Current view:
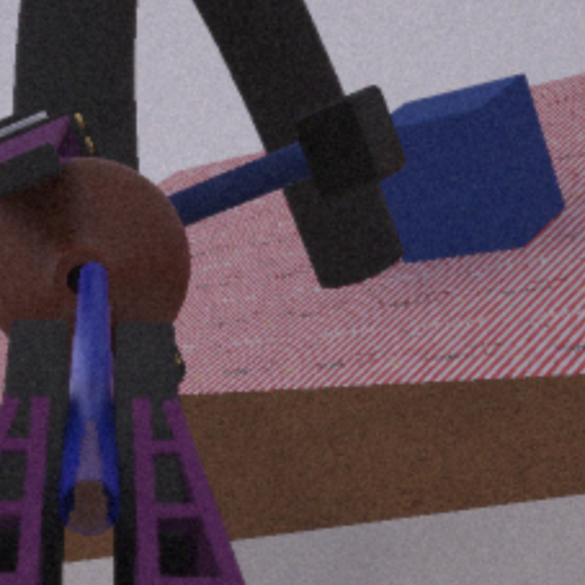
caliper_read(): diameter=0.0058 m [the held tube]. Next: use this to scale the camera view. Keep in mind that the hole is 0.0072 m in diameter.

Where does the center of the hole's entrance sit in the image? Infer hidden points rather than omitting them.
[82, 280]

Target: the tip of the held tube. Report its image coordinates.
[93, 275]

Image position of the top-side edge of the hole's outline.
[82, 264]

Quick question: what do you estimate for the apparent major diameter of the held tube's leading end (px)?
28 px

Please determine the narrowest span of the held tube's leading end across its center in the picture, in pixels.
27 px

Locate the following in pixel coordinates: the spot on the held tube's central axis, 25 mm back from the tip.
[93, 294]

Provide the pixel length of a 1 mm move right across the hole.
4.4

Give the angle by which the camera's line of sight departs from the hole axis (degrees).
3°

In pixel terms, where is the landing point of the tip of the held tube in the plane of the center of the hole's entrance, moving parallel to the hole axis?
[93, 269]

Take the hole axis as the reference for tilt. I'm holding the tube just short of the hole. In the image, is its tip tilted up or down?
Up

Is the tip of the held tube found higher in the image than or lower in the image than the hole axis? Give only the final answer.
higher

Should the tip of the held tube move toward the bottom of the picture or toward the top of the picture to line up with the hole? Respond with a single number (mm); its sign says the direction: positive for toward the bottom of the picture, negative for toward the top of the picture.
2.4
